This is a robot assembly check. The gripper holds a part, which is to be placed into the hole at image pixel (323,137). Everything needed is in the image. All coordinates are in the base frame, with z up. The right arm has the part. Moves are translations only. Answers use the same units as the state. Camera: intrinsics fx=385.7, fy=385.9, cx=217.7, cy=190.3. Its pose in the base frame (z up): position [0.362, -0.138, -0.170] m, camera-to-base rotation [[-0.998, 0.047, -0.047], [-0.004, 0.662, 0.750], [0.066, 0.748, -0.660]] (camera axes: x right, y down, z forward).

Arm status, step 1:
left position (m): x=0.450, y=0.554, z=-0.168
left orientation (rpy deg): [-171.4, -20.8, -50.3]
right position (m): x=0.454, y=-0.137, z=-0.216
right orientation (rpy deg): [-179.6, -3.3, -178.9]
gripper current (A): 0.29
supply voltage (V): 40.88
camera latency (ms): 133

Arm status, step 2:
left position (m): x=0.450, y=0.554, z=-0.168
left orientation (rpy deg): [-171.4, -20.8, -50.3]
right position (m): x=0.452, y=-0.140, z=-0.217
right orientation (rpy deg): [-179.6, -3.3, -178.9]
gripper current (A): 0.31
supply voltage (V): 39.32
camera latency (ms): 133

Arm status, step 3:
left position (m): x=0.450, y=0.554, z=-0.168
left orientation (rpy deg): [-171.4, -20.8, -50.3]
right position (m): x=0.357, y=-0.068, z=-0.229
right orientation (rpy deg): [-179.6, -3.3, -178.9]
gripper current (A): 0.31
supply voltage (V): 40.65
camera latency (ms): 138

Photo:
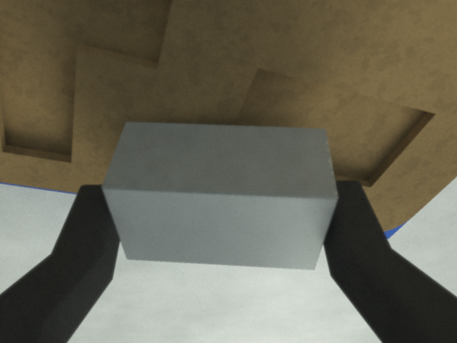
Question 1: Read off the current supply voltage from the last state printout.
40.65 V
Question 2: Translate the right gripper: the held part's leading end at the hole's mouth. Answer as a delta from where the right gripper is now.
x=-0.026, y=-0.005, z=-0.004
